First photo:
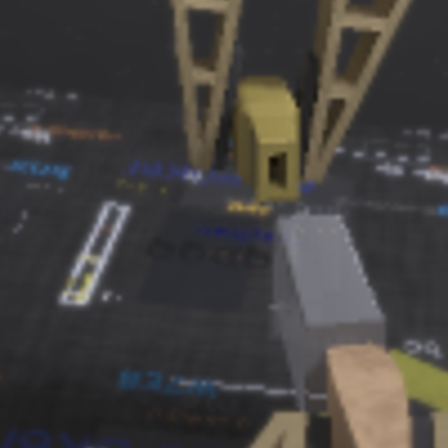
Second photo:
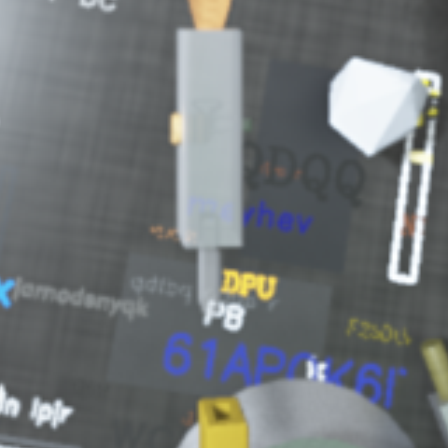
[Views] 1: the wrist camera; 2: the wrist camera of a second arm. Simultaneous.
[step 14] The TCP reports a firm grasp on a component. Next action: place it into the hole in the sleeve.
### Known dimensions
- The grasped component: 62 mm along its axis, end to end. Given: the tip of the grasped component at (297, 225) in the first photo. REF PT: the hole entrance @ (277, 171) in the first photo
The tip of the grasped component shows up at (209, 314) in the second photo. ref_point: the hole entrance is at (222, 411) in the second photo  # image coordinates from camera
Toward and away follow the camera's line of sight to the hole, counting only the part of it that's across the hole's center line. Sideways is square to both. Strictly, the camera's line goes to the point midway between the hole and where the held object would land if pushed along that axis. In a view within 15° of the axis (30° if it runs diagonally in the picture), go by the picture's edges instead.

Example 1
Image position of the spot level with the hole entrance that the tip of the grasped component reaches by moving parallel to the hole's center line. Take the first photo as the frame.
(286, 194)

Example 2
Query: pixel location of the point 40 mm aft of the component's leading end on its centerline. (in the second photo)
(209, 14)

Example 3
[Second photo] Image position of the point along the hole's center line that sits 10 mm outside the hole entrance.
(222, 332)

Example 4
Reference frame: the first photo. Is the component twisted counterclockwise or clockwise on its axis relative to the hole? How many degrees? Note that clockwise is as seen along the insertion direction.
Hard to tell from this view: probably between 21.0° clockwise and 8.0° counterclockwise. I'd look again from closer, or from another side.

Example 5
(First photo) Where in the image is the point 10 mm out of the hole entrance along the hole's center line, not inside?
(286, 196)

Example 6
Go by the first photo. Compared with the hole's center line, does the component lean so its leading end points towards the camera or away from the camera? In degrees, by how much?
Towards, 0.4°

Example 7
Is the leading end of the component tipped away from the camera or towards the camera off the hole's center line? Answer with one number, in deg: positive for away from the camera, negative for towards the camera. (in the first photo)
-0.4

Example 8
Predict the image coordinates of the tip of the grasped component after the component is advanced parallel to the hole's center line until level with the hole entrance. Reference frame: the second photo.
(210, 400)

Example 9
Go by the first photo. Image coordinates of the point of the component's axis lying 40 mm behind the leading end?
(348, 386)

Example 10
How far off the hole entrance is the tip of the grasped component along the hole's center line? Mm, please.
11.3 mm

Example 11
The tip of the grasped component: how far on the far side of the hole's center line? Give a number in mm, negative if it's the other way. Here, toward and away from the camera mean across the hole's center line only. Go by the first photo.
+3.3
